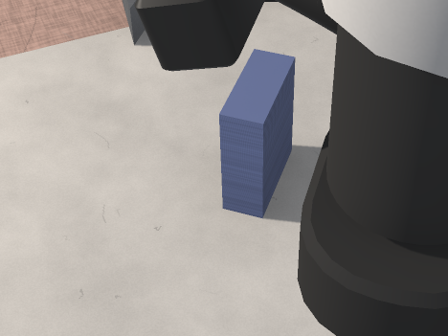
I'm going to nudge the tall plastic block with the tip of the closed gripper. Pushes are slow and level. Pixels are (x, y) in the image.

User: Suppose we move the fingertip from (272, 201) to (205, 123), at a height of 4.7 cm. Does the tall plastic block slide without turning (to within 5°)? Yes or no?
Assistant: No
